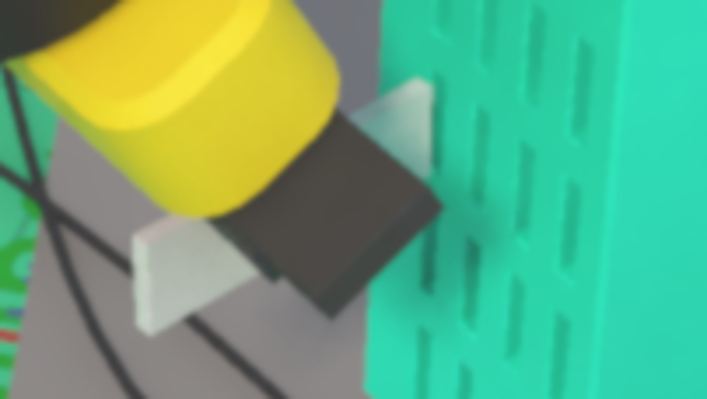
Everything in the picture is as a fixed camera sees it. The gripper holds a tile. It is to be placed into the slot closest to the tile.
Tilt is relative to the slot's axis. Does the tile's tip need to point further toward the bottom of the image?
Yes
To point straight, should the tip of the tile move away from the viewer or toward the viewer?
toward
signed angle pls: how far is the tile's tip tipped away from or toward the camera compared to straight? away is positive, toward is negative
+3°
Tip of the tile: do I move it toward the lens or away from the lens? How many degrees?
Toward the lens, 3°
